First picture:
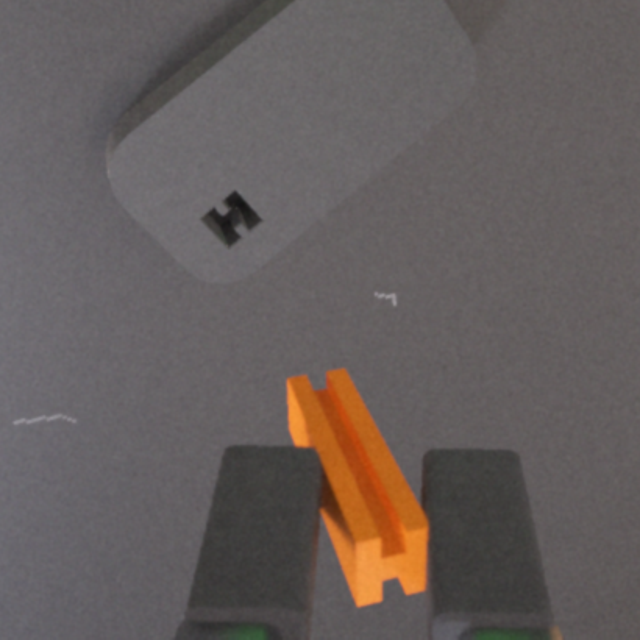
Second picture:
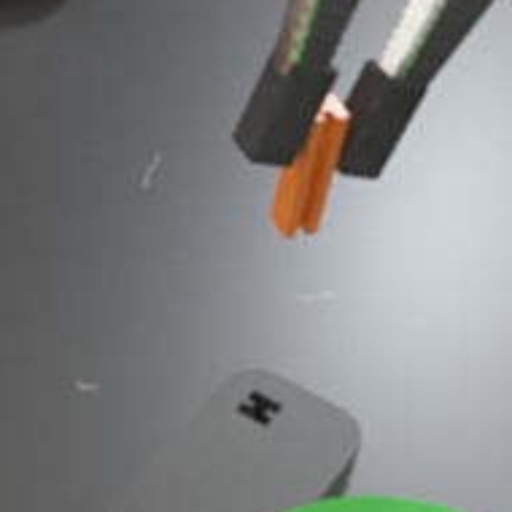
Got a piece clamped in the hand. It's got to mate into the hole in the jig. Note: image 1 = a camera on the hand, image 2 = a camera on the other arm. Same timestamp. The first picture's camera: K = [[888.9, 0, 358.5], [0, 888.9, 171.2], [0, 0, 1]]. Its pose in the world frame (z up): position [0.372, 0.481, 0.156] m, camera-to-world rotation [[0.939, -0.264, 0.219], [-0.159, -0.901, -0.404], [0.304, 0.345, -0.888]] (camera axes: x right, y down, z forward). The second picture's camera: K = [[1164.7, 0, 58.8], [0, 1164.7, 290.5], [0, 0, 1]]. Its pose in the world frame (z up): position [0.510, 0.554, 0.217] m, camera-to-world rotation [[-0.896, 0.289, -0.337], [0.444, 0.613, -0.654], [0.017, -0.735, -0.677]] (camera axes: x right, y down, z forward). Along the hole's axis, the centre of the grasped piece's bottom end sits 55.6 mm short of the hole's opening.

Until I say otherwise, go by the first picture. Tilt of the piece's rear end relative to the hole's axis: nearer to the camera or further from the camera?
Nearer

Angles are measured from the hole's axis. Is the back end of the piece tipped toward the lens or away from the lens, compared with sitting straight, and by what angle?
Toward the lens, 3°

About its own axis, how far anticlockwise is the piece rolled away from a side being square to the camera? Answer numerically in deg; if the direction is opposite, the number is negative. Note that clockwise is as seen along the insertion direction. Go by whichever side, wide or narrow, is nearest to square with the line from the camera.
-19

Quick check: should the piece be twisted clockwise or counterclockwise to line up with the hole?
counterclockwise

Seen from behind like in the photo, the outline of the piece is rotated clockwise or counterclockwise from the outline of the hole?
clockwise

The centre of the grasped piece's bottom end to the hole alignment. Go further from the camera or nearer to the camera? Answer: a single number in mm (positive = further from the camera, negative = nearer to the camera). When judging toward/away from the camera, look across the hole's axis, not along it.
-0.5
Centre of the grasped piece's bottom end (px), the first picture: [317, 398]
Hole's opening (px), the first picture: [232, 219]
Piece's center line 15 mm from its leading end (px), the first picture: [351, 473]
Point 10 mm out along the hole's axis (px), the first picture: [242, 242]
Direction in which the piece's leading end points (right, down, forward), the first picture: [-0.29, -0.30, 0.91]
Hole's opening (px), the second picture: [259, 408]
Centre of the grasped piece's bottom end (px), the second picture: [292, 225]
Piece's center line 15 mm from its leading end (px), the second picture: [307, 167]
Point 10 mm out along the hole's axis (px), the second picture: [265, 378]
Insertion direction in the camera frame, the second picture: [-0.02, 0.74, 0.68]
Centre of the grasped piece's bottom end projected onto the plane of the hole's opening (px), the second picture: [256, 407]
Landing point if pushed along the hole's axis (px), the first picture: [235, 221]

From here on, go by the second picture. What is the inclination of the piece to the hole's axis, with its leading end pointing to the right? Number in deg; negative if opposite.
-2

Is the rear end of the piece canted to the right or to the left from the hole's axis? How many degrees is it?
2° right
